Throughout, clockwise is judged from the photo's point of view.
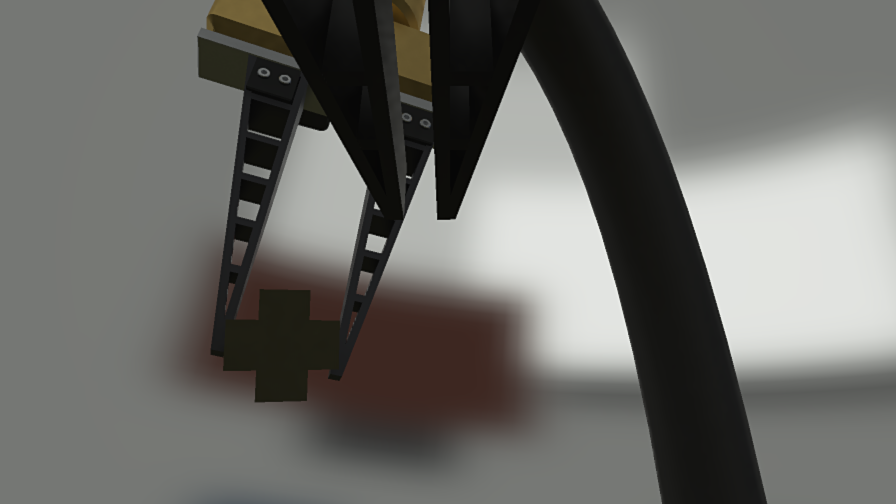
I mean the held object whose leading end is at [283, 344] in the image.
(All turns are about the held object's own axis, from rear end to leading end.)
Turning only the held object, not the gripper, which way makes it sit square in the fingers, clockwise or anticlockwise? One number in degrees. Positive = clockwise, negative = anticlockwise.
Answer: 12
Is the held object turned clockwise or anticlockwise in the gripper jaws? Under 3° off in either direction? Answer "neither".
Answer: Anticlockwise
